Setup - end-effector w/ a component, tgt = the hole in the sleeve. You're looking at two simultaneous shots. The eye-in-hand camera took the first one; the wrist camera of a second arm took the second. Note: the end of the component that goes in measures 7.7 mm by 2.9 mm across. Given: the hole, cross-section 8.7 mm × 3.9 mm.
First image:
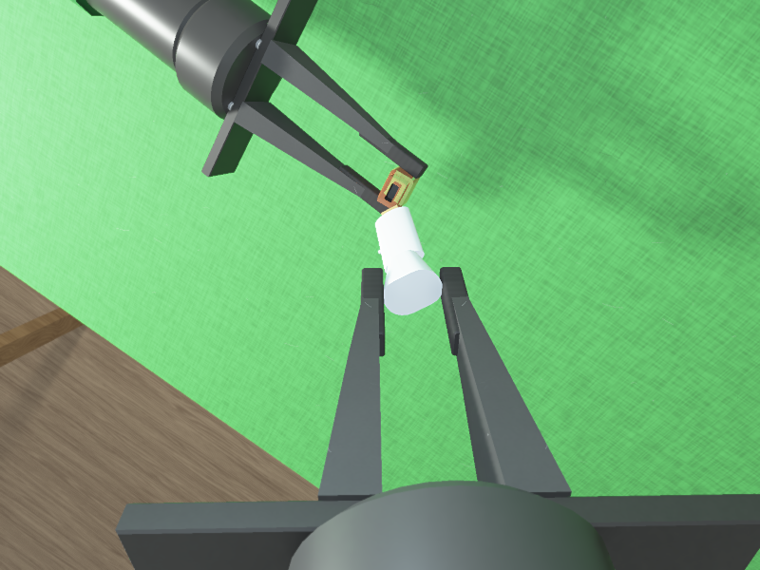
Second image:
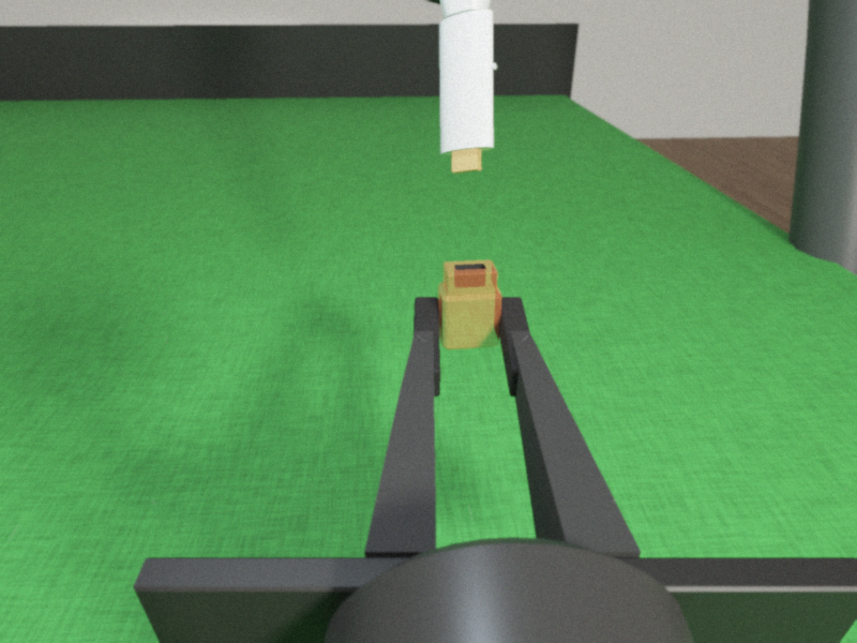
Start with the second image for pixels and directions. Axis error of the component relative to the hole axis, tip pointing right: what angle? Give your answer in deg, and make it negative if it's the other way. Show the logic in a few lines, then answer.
Tip at (466, 171)
30 mm back along its center line: (465, 59)
If it were straight, that would be at (469, 51)
The difference has a component of 3.5 px left
At about 3.84 px/mm, that's 3.5 / 3.84 = 0.9 mm
Its tail end leans asin(0.9 / 30) = 2° that way, so its tip points right
=> 2
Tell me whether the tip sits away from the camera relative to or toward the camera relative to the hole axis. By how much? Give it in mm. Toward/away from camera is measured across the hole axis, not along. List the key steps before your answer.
The second image: tip at (466, 171), hole at (470, 266)
The first image: tip at (390, 211), hole at (391, 193)
Let g be the gap along the axis, d the offset away from the second image's camera, and s the offset to the right in the second image
s ≈ -1.6 mm
In the second image it looks 26.0 mm out along the axis: 0.92 g + 0.39 d = 26.0
In the first image it looks 5.8 mm across the axis (down is positive): 0.97 d + 0.25 s = 5.8
Solving: g = 25.6 mm, d = 6.4 mm
=> Away, 6.4 mm
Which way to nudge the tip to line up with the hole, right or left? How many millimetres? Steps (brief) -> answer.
Tip at (466, 171), hole at (470, 266)
Gap along the axis ≈ 25.6 mm
Pushed straight in, it lands at (464, 258)
Its miss has a component of 5.6 px left
Scale that way ≈ 3.45 px/mm
Offset = 5.6 / 3.45 = 1.6 mm
=> Right, 1.6 mm
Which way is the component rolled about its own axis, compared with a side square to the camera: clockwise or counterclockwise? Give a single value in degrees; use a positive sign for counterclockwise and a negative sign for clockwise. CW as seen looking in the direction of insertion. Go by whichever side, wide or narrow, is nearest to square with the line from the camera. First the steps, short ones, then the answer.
Across its tip, its midline runs from (454, 172) to (479, 169)
Square to the camera, that would run from (452, 171) to (480, 171)
So it's rolled about 27° clockwise
=> -27
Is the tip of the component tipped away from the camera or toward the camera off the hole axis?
Toward
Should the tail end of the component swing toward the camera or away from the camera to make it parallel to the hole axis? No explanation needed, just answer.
Toward
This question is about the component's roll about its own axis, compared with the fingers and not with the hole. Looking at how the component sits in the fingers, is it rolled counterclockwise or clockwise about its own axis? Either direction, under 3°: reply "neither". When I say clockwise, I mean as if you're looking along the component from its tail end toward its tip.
Counterclockwise
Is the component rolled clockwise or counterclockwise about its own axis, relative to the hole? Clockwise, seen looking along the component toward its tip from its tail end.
Clockwise
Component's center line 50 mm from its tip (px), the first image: (408, 276)
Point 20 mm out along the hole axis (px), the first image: (380, 201)
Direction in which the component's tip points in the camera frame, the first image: [-0.10, -0.57, 0.82]
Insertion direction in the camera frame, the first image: [0.27, -0.35, 0.90]
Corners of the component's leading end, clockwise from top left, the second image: (451, 172), (476, 168), (481, 170), (456, 173)
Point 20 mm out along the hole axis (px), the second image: (471, 198)
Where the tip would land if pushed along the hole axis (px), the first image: (404, 199)
